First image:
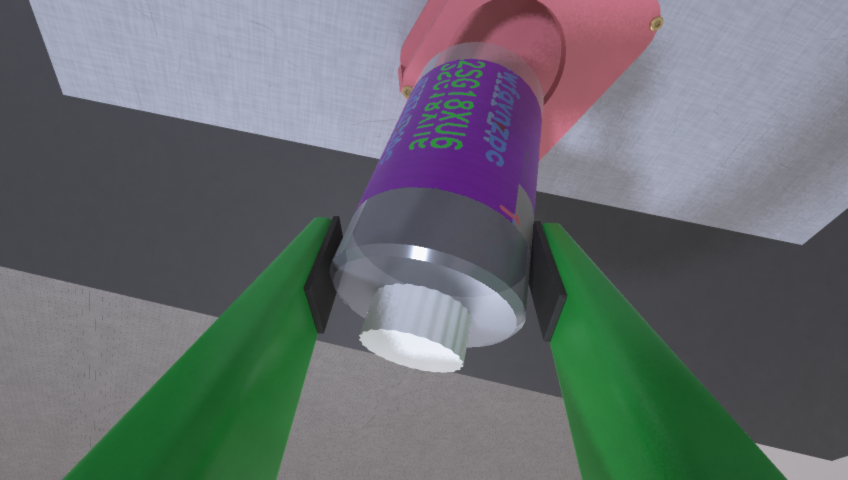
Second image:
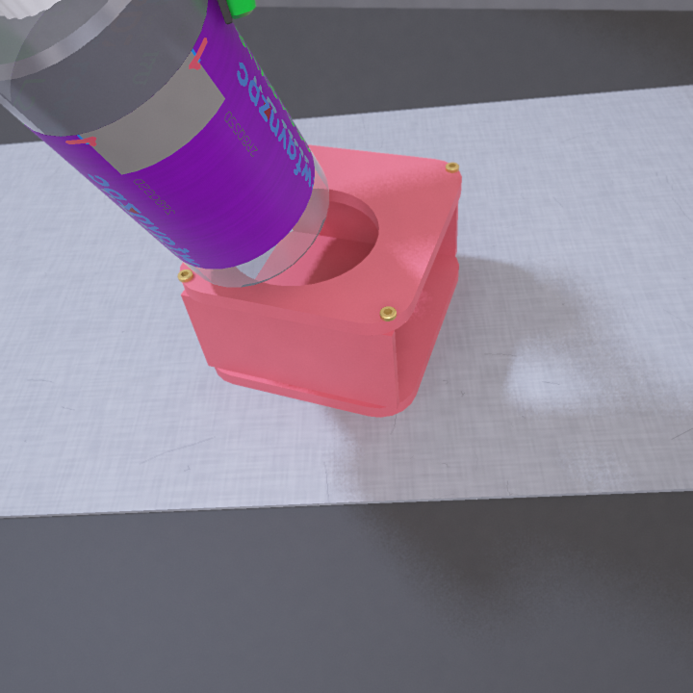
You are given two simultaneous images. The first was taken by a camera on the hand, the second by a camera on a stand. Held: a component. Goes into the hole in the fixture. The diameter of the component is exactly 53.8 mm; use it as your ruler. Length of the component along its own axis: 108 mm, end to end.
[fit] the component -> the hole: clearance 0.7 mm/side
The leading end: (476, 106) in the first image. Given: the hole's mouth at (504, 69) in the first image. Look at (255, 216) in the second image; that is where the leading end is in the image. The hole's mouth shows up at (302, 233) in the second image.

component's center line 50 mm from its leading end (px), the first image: (454, 189)
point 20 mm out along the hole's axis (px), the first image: (516, 83)
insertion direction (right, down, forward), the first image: [-0.08, -0.64, 0.76]
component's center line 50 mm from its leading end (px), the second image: (169, 115)
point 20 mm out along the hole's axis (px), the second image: (294, 186)
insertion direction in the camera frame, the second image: [0.10, 0.67, 0.74]
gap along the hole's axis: 19 mm
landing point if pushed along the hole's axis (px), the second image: (265, 259)
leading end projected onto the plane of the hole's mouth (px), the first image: (468, 91)
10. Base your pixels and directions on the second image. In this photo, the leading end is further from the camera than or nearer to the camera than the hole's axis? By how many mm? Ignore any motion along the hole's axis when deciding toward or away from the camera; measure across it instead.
nearer, 10 mm
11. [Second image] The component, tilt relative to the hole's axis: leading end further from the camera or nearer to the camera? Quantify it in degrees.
further, 15°
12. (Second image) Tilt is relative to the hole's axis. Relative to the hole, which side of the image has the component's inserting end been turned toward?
Right
